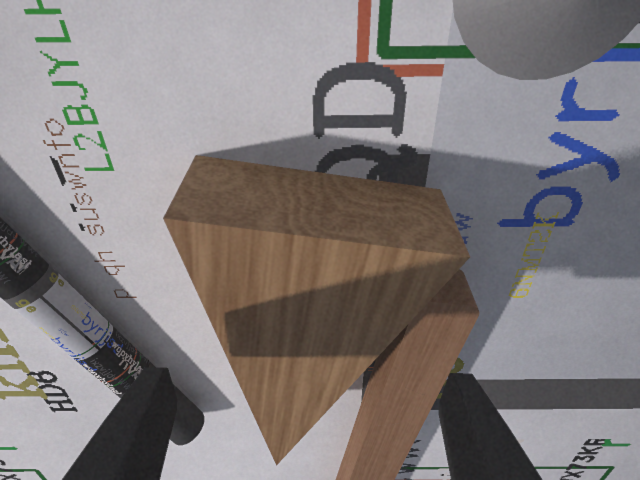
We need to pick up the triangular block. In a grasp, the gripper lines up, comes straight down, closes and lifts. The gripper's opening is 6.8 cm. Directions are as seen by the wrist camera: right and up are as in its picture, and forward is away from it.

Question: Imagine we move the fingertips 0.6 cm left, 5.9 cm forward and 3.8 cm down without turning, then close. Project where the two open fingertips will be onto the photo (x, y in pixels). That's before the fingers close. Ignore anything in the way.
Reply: (209, 432) and (384, 435)

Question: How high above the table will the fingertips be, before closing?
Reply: 2.0 cm

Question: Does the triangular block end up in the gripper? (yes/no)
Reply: yes

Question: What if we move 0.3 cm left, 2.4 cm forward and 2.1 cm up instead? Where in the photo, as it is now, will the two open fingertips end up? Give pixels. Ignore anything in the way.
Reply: (191, 290) and (412, 295)

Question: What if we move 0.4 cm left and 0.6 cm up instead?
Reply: (157, 361) and (428, 366)
